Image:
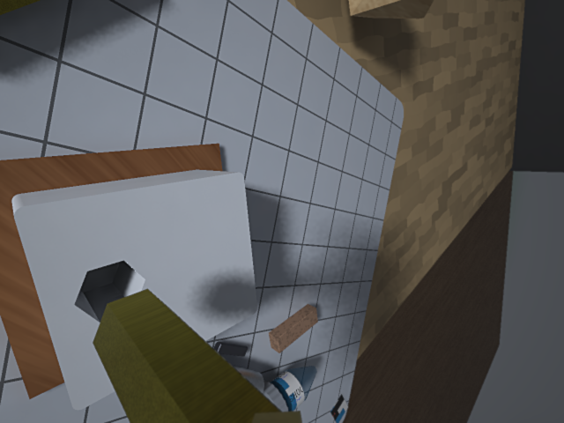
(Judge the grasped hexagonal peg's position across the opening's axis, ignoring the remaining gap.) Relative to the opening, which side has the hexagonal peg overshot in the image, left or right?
Left
